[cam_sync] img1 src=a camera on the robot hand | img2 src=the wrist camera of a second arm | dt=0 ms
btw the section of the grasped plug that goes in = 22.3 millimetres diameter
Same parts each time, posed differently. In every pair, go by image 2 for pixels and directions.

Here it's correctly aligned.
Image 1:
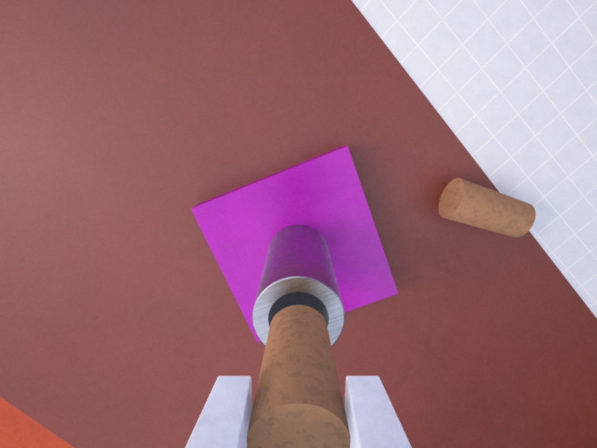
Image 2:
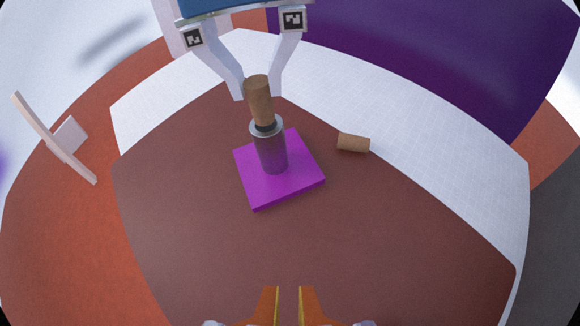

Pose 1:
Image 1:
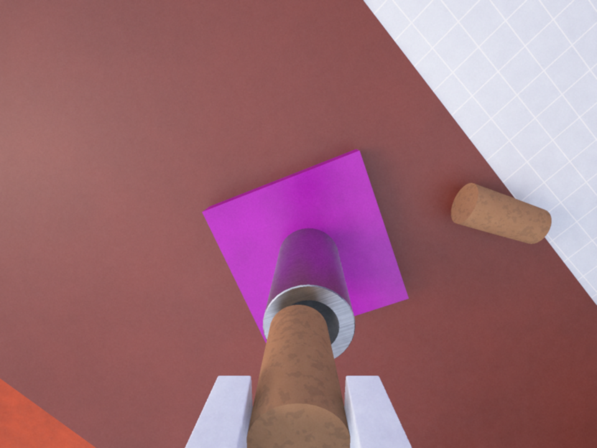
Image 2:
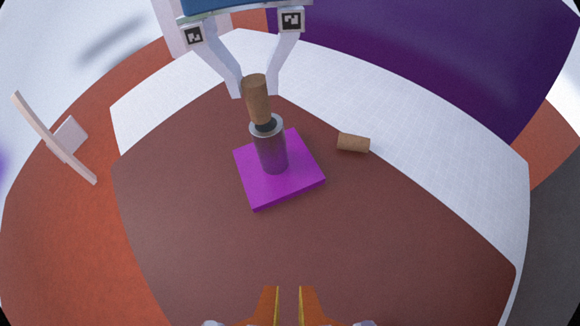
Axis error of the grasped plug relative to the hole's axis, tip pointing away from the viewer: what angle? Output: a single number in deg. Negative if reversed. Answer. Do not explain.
0

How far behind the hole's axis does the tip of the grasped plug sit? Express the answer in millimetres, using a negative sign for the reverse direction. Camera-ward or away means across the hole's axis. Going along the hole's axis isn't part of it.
3.8

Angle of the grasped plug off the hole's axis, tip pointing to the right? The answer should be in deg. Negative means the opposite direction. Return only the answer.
-2

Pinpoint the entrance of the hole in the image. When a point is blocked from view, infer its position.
(265,124)

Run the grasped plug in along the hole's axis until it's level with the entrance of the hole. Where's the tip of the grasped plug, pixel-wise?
(262,122)

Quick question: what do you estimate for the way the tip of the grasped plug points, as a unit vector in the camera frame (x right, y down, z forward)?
[0.05, 0.59, 0.81]

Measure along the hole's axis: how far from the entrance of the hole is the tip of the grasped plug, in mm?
6.7 mm

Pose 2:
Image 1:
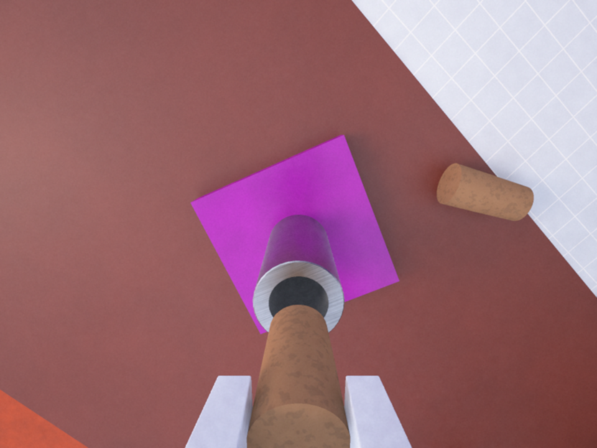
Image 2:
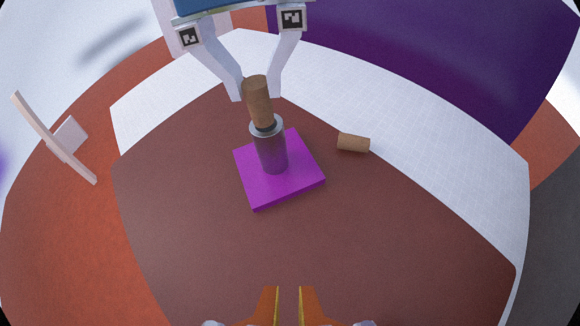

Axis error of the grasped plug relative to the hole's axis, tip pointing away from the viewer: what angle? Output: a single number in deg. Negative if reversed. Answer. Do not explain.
0

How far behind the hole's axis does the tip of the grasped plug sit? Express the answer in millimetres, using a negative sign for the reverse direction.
-4.8

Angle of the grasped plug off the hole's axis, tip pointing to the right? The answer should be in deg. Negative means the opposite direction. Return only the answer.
0

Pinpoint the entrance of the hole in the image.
(265,124)

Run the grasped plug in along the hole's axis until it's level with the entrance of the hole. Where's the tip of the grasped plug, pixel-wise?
(265,127)

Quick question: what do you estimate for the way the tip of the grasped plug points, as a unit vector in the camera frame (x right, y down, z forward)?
[0.08, 0.58, 0.81]

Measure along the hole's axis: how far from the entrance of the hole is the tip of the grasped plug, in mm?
10.0 mm

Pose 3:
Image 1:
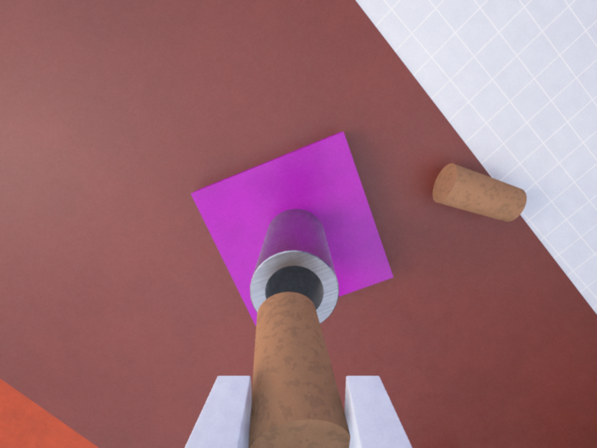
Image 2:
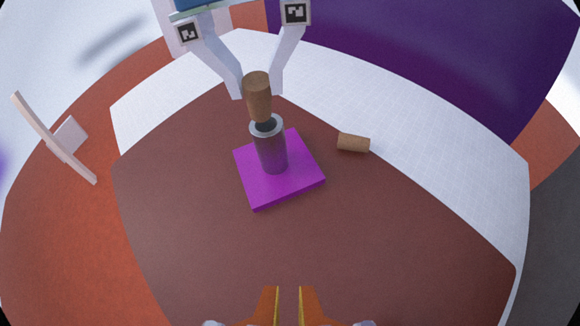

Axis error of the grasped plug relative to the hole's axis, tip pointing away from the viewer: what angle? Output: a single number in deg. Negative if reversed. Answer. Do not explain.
12

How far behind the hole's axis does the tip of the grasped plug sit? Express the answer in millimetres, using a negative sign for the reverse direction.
-0.2

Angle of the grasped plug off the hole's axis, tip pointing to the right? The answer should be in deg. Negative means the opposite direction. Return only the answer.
-4

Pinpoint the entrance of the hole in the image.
(265,124)

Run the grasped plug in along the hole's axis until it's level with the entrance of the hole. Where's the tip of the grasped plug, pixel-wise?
(263,124)

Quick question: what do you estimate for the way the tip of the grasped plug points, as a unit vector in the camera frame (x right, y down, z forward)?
[-0.04, 0.41, 0.91]

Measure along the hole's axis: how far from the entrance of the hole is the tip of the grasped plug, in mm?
15.0 mm

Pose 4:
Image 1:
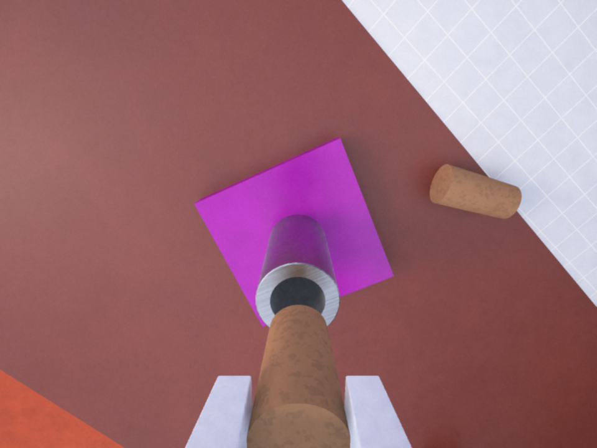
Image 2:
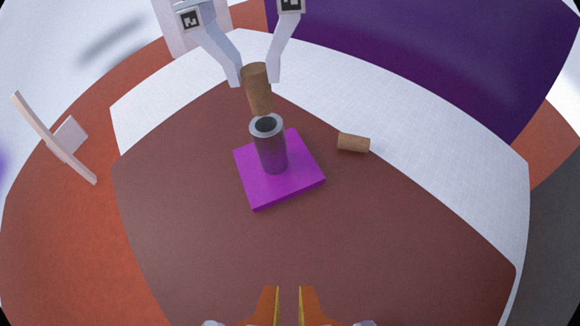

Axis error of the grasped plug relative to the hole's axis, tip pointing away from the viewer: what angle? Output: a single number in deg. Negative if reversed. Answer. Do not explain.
-2

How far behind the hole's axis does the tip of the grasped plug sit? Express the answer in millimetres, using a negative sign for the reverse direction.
0.1

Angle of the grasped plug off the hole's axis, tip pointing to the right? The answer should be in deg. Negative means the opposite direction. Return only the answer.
0

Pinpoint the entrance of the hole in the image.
(265,124)

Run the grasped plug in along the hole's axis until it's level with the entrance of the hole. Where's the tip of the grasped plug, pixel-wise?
(266,123)

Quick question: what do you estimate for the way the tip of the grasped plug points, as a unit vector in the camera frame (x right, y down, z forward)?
[0.08, 0.61, 0.79]

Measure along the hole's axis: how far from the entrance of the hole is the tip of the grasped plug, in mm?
19.4 mm
